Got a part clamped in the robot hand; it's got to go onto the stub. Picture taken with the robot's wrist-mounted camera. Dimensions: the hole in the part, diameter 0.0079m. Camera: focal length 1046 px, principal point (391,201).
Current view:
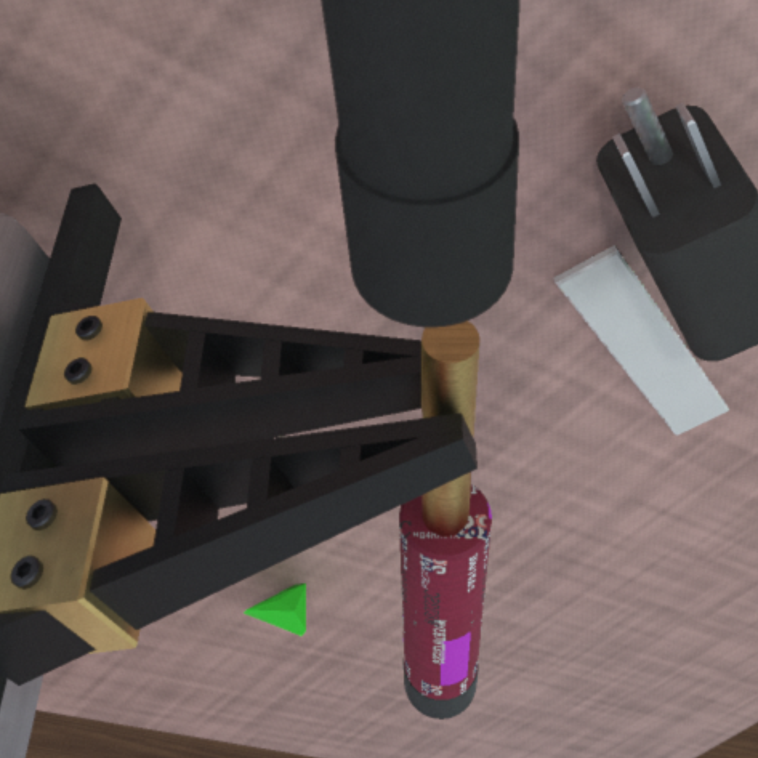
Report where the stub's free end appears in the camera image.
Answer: (450,339)

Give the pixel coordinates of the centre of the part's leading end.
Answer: (431,263)

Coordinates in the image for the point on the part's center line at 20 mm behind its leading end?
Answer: (426,130)

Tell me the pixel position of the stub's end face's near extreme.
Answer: (450,362)

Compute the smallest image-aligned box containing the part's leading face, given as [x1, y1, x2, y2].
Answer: [351, 203, 513, 329]

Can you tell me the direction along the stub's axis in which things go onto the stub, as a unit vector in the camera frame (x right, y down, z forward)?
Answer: [0.02, 0.70, 0.72]

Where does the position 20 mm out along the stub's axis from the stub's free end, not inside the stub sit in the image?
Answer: (454,230)

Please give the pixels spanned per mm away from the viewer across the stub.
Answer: 6.5

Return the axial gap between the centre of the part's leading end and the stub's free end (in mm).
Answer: 19

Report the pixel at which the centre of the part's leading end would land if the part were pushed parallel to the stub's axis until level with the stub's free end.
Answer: (431,362)

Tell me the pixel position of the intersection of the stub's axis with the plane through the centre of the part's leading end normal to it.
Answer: (453,239)

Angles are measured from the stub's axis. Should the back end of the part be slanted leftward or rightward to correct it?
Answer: It should be slanted rightward.

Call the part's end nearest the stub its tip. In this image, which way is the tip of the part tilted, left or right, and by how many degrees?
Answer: Right, 2 degrees

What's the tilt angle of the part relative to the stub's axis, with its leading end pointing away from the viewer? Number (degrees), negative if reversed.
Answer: +1

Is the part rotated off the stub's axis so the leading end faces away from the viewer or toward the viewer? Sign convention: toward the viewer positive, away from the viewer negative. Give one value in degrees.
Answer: -1

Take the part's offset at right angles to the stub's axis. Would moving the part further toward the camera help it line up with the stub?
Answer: No

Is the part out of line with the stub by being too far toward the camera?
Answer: Yes

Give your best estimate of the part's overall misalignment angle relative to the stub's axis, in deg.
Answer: 2
